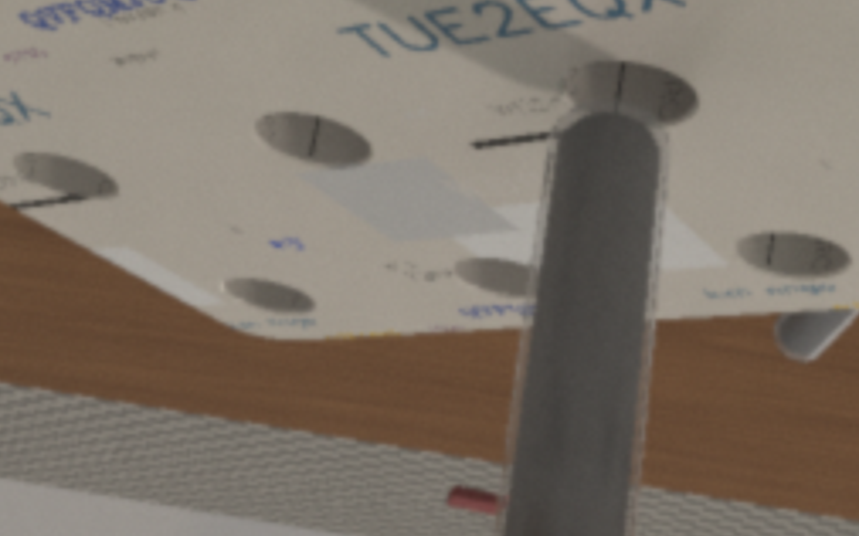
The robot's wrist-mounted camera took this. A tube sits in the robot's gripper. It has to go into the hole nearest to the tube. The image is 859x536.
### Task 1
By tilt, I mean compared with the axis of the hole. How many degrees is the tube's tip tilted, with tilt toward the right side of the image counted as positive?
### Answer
-2°

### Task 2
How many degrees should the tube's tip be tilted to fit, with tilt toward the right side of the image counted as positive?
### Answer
2°

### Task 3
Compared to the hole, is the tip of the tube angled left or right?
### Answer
Left.

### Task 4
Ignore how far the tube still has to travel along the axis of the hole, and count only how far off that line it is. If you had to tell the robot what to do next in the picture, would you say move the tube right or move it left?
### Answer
I'd say move it right.

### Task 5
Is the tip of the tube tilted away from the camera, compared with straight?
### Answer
Yes

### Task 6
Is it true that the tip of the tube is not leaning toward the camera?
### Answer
Yes
